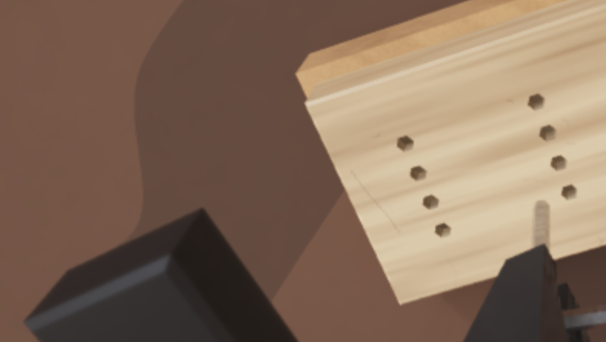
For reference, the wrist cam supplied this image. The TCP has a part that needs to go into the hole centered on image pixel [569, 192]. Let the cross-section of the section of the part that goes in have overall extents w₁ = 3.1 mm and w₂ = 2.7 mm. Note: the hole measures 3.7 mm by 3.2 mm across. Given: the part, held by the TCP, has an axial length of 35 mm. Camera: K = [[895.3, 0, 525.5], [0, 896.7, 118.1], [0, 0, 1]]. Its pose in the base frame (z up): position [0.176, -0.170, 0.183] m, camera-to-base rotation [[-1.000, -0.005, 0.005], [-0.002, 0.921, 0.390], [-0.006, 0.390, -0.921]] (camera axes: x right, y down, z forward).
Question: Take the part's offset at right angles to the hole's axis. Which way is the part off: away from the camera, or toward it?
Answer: toward
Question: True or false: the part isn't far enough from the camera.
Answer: True
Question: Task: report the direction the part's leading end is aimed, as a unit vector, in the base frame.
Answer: [-0.02, -0.03, -1.00]
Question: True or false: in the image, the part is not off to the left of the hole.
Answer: False
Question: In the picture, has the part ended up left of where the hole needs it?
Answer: Yes
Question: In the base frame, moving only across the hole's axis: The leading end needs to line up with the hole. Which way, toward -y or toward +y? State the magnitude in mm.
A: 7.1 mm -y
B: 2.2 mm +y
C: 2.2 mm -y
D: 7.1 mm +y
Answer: D
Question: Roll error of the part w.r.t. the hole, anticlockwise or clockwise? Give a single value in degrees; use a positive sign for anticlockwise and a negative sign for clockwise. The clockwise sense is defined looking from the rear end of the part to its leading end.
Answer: -8
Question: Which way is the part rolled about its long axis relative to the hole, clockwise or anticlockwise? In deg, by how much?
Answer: 8 degrees clockwise
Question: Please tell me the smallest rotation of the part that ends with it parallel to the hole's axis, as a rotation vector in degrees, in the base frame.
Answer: [2, -1, 0]
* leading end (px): (541, 206)
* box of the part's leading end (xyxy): [533, 199, 549, 213]
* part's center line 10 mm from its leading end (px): (540, 236)
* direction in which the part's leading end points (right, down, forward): [0.03, -0.42, 0.91]
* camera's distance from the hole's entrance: 18.0 cm
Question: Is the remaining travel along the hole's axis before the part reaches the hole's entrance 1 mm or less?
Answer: no
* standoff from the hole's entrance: 19.0 mm
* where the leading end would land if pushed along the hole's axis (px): (540, 160)
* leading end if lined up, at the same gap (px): (573, 241)
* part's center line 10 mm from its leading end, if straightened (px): (542, 235)
